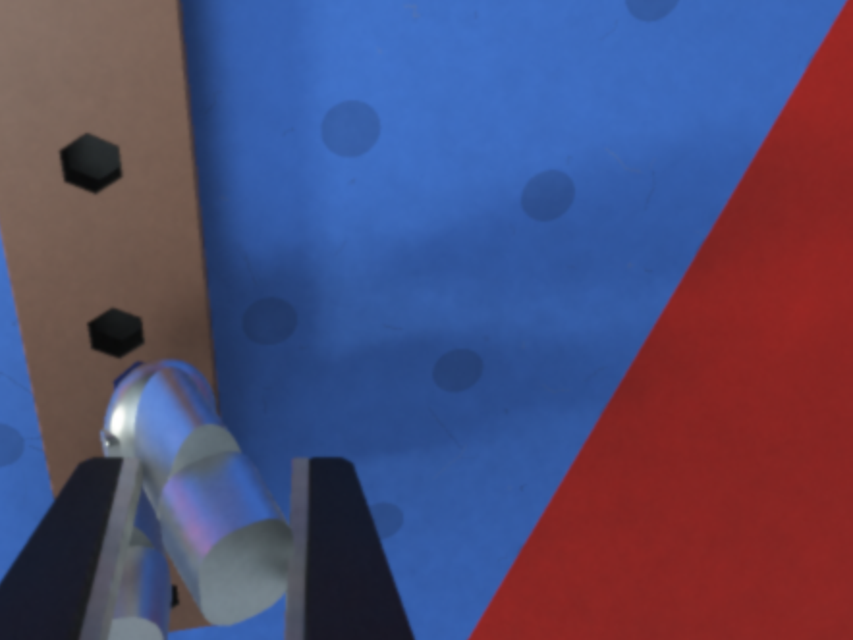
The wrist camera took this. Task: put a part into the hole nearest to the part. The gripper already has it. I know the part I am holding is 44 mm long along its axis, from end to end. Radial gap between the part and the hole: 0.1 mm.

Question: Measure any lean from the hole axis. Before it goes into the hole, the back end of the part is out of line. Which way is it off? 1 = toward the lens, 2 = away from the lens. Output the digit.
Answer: 1
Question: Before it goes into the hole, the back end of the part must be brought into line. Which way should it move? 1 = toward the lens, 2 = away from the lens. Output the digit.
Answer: 2
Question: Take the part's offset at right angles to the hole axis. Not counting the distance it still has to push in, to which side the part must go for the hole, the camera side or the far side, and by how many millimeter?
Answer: To the camera side, 1 mm.
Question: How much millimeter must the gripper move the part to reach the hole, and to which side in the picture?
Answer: 5 mm to the left
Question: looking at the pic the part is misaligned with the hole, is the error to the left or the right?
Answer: to the right
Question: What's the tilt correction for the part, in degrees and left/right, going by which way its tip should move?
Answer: 19.9° right
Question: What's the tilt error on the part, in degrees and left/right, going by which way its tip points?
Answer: 19.9° left
